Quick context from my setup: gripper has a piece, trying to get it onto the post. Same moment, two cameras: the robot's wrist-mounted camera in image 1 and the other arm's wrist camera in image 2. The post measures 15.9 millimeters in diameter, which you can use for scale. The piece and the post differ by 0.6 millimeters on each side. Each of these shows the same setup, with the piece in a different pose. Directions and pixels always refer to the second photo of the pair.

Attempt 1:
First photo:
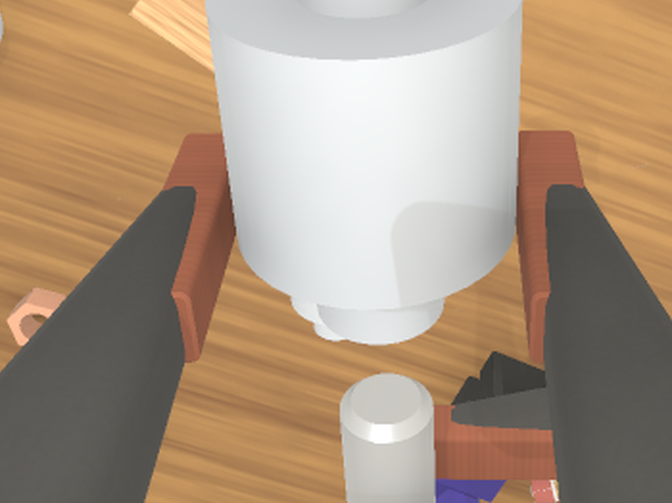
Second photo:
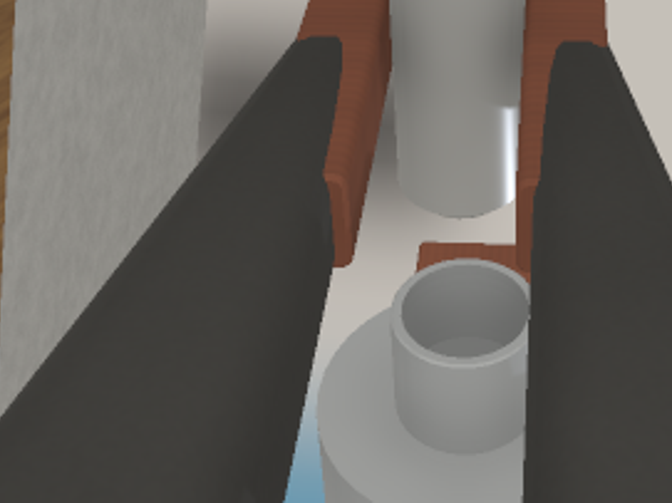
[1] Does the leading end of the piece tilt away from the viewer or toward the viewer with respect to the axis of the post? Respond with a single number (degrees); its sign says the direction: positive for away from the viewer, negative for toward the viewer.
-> 0
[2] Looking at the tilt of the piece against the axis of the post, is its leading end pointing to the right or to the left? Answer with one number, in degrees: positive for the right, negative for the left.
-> 0
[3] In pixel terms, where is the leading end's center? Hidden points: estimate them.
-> x=465, y=309

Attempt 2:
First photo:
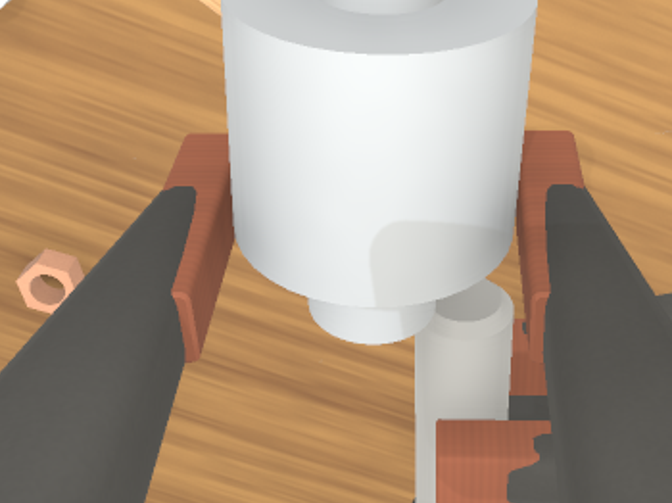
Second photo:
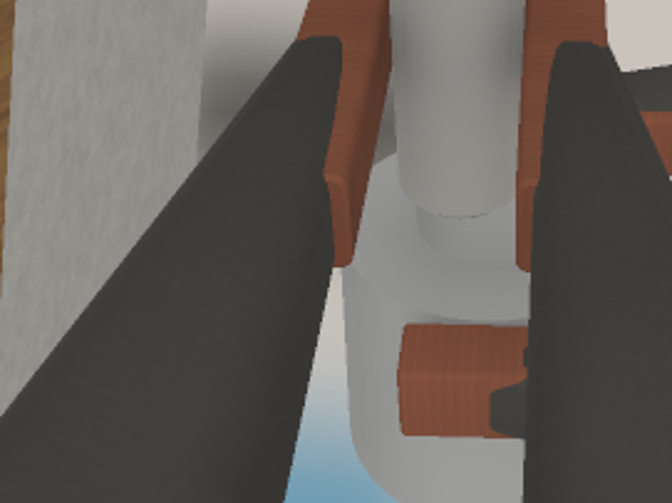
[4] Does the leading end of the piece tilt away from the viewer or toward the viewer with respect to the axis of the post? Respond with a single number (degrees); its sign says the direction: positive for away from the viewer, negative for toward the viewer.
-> 2
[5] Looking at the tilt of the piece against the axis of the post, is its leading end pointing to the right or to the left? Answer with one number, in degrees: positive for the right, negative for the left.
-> 1
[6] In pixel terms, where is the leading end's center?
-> x=488, y=121

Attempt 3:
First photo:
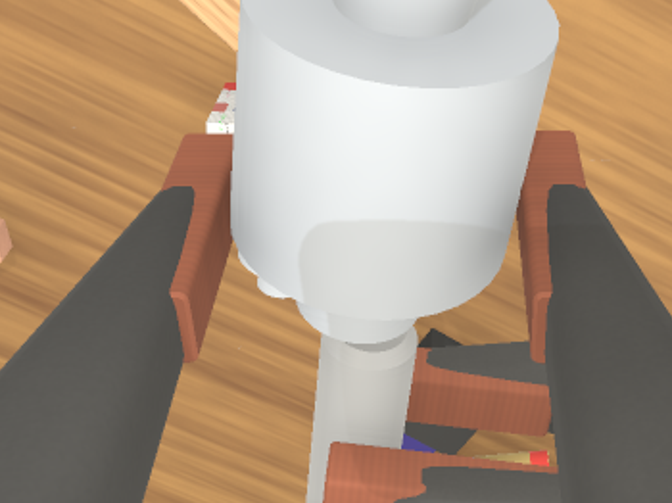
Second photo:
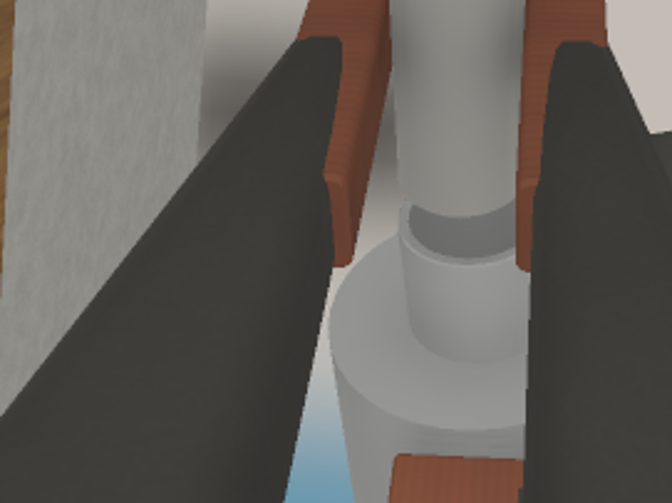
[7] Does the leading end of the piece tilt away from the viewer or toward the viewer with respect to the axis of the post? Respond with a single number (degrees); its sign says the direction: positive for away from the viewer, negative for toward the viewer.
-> 2
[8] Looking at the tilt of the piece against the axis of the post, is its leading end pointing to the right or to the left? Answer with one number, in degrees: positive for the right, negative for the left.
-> -3
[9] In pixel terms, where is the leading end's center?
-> x=473, y=214
